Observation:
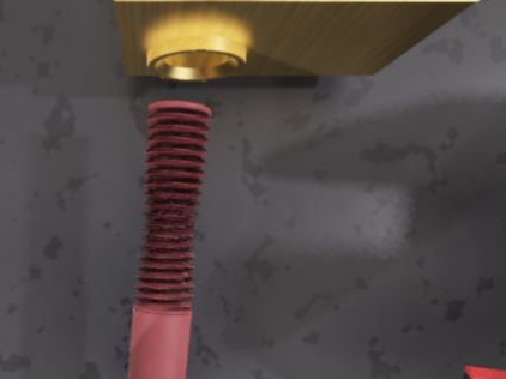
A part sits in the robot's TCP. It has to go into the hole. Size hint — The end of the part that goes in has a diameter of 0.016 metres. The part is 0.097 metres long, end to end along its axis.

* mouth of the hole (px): (196, 66)
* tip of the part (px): (179, 108)
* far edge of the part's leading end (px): (180, 115)
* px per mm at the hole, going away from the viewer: 1.3
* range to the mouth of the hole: 14.4 cm
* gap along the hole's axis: 11.0 mm
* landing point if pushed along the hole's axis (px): (180, 59)
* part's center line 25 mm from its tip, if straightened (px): (178, 214)

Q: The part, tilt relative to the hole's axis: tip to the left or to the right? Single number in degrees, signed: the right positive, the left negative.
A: 5

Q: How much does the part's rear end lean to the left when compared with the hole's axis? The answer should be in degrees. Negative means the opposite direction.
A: 5

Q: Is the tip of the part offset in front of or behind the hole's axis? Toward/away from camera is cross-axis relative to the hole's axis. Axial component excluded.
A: in front

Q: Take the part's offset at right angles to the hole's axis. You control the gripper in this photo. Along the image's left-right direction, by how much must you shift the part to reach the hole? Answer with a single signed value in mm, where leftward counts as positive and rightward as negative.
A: -3.9 mm

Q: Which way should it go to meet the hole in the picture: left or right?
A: Right
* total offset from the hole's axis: 7.1 mm
